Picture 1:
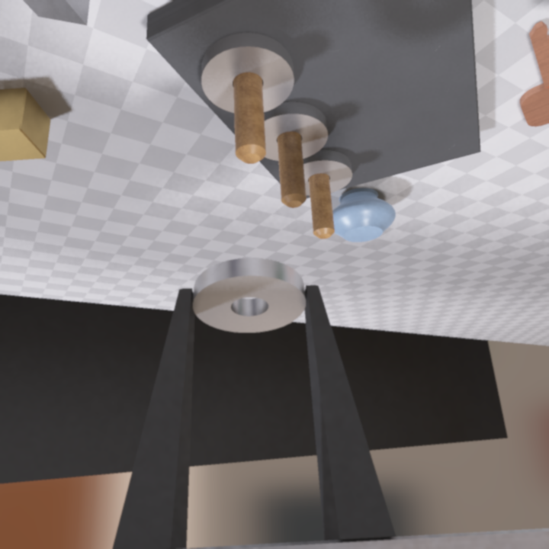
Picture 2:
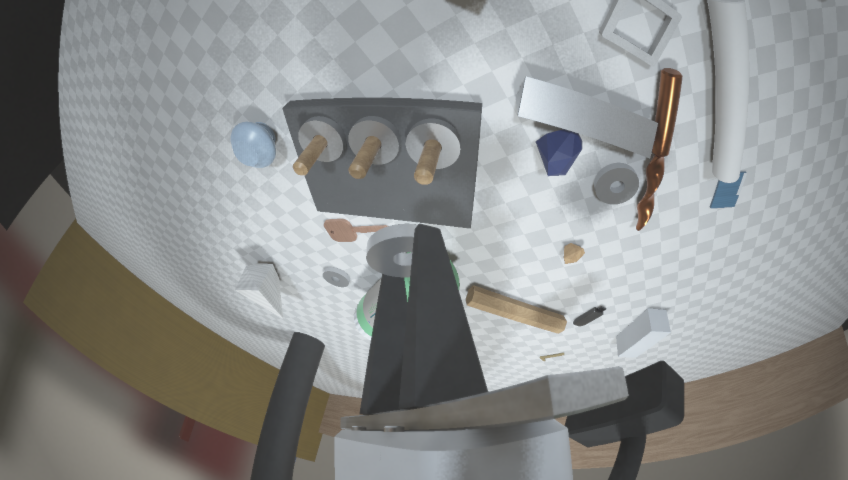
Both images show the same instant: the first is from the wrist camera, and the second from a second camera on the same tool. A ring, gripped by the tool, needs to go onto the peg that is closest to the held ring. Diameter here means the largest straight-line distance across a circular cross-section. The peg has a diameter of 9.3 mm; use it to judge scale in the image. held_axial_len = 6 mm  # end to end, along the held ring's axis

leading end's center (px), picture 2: (405, 246)
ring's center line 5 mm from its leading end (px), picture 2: (406, 257)
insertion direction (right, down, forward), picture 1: [-0.05, -0.95, 0.32]
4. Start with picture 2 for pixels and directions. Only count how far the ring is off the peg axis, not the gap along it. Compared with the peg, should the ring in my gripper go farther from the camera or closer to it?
It should go farther from the camera.
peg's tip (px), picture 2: (422, 179)
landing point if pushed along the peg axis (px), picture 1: (244, 157)
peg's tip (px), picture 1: (250, 158)
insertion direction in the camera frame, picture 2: [0.19, -0.76, 0.63]
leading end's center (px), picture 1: (249, 289)
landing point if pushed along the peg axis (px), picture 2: (426, 177)
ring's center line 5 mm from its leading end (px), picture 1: (249, 305)
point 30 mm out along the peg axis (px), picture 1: (254, 250)
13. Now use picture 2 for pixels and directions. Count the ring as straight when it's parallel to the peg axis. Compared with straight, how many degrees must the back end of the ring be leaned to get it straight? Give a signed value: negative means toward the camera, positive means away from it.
-3°
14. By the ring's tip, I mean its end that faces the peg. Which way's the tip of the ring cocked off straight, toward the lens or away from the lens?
Toward
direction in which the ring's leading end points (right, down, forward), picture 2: [-0.05, -0.83, 0.55]
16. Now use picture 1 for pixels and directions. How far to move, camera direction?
0.9 mm away from the camera.
